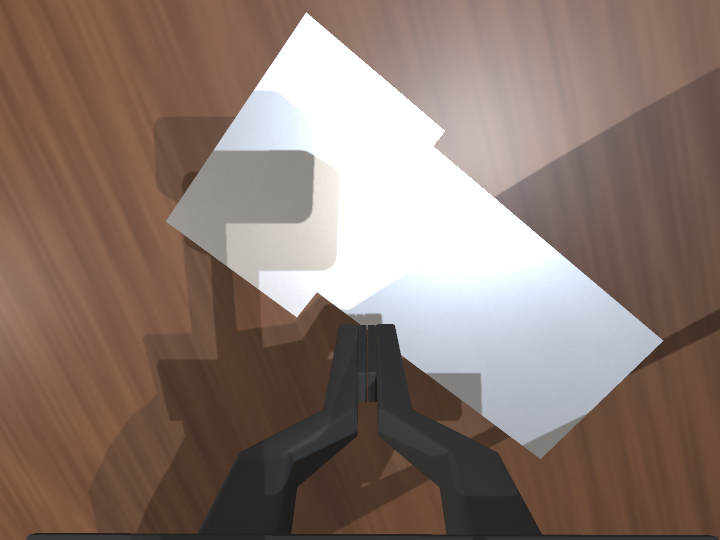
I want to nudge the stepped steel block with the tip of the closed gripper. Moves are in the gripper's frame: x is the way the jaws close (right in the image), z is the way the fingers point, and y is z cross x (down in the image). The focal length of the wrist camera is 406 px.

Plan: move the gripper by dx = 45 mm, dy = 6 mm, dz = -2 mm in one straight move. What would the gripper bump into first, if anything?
Nothing

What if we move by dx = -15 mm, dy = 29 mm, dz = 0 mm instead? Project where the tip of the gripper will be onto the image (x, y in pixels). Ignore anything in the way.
(319, 409)

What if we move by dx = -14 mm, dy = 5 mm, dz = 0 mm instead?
(318, 350)

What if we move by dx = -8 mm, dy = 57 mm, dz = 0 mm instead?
(344, 461)

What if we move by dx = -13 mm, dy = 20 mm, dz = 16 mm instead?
(328, 351)
